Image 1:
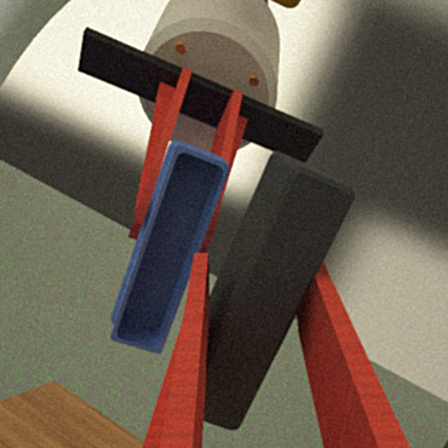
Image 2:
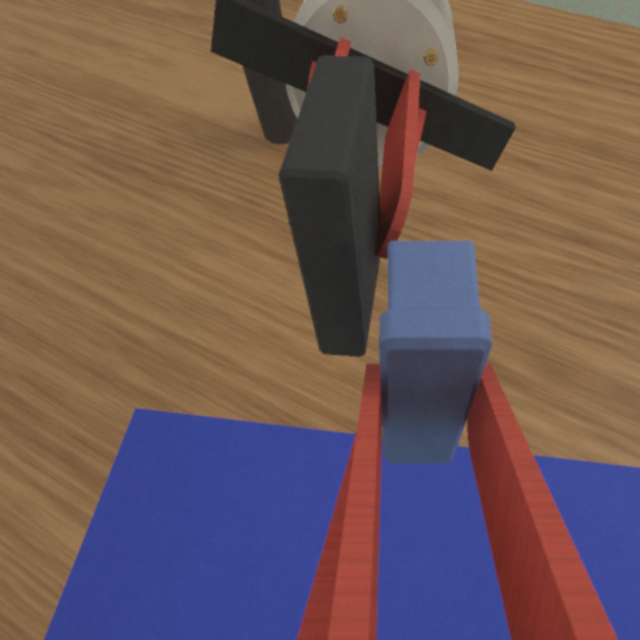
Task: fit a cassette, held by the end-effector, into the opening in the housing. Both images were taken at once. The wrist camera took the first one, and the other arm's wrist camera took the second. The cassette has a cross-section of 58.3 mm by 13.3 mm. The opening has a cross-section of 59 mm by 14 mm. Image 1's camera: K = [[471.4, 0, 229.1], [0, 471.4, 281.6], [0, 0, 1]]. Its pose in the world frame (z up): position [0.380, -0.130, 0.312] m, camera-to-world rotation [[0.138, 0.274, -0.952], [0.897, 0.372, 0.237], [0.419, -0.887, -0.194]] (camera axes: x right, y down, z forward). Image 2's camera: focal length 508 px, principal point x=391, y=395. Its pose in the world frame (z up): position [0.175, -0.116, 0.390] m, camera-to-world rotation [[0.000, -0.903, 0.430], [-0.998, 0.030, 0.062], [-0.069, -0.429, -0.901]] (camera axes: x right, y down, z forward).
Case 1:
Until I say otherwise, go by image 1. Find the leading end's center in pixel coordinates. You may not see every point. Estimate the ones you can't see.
x=251, y=254

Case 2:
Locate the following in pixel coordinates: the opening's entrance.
x=168, y=255

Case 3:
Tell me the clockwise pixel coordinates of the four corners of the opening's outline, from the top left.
x=179, y=150, x=225, y=168, x=158, y=350, x=114, y=337

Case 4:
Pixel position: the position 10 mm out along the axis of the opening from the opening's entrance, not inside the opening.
x=168, y=263

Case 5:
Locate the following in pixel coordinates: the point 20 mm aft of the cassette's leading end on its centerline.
x=256, y=276

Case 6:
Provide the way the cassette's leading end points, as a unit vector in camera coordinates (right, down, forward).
[-0.01, -0.33, 0.94]

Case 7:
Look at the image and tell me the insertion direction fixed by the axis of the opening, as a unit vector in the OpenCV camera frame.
[-0.14, -0.28, 0.95]

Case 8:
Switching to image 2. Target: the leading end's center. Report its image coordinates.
x=329, y=285

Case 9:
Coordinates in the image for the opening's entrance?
x=422, y=329

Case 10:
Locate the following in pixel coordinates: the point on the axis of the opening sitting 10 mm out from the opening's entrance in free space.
x=421, y=296

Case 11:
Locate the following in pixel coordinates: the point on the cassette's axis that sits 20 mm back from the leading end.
x=342, y=226

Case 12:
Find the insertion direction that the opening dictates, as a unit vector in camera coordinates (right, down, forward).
[0.00, 0.90, -0.43]

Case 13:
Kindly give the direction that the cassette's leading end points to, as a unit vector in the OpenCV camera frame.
[-0.10, 0.85, -0.51]

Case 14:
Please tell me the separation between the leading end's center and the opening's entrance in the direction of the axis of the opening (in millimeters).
6.2

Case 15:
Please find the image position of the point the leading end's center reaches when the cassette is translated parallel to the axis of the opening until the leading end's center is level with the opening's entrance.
x=328, y=306

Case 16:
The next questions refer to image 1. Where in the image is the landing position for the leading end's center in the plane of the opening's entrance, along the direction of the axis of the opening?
x=247, y=250

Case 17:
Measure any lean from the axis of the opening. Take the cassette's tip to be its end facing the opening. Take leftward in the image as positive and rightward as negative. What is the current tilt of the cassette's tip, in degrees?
-7°

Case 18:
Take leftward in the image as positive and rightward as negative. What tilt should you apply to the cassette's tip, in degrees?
7°

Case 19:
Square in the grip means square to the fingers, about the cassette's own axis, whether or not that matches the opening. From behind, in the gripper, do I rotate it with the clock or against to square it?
against

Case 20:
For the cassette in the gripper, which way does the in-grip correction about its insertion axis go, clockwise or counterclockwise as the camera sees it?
counterclockwise

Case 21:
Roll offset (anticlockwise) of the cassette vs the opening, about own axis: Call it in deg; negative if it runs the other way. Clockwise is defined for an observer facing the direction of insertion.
-1

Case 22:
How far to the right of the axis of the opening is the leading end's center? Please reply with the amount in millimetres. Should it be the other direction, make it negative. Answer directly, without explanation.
23.9

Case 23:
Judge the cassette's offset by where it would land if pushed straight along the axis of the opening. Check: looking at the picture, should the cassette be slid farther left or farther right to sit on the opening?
Farther left

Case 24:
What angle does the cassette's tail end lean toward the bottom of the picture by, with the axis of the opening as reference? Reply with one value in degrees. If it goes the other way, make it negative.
3

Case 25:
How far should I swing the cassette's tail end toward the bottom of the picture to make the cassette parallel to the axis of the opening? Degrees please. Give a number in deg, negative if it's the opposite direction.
-3

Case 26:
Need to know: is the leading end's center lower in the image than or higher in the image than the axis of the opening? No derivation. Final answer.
higher

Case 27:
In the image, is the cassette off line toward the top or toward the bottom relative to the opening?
Toward the top
